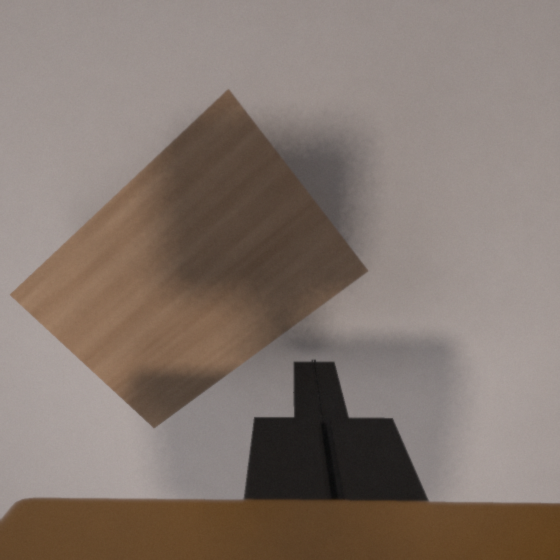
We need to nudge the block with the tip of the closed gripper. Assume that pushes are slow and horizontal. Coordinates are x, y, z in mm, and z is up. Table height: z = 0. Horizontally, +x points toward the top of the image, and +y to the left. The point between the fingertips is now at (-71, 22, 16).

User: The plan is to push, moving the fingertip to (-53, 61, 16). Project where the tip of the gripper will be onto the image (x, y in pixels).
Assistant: (199, 328)

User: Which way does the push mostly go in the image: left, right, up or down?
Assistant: left

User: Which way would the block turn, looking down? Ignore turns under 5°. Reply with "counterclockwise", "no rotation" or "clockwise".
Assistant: clockwise
